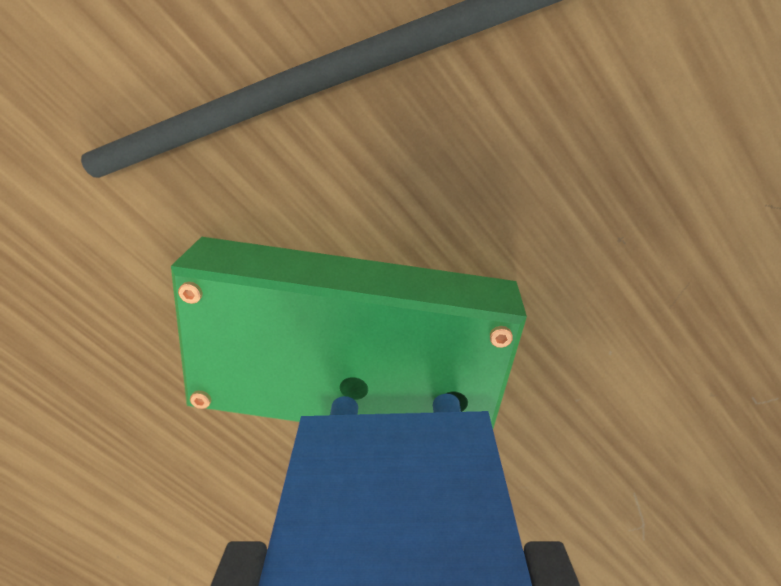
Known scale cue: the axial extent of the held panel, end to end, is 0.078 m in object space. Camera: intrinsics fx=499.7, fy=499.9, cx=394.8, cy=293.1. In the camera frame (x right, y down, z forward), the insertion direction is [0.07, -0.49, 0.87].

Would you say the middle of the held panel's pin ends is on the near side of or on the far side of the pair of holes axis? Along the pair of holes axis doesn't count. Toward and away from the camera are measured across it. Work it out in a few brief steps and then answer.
Tip at [395, 404], pair of holes at [403, 395]
Gap along the axis ≈ 1.4 mm
Pushed straight in, it lands at [395, 400]
Its miss has a component of 6.0 px to the far side
Scale that way ≈ 2.79 px/mm
Offset = 6.0 / 2.79 = 2.2 mm
Final answer: far side
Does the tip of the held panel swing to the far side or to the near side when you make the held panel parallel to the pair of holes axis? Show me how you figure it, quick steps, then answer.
If it were straight, the held panel would be seen about 42° from end-on
It's seen about 39° from end-on
Its tail end leans 42 - 39 = 3° to the near side, so its tip points to the far side
Final answer: near side
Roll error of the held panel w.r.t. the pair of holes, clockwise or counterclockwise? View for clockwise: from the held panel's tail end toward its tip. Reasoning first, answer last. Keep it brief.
Across its tip, its midline runs from [332, 406] to [458, 402]
Matched to the pair of holes, that would run from [332, 398] to [457, 410]
So it's rolled about 9° counterclockwise
Final answer: counterclockwise
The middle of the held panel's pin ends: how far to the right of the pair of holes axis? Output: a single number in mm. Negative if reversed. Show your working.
Tip at [395, 404], pair of holes at [403, 395]
Gap along the axis ≈ 1.4 mm
Pushed straight in, it lands at [395, 400]
Its miss has a component of 7.4 px left
Scale that way ≈ 3.64 px/mm
Offset = 7.4 / 3.64 = 2.0 mm
Final answer: -2.0
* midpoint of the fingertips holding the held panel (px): [395, 577]
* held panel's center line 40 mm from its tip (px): [395, 533]
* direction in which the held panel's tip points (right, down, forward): [0.00, -0.45, 0.89]
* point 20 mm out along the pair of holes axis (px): [398, 451]
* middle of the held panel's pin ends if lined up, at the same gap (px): [403, 399]
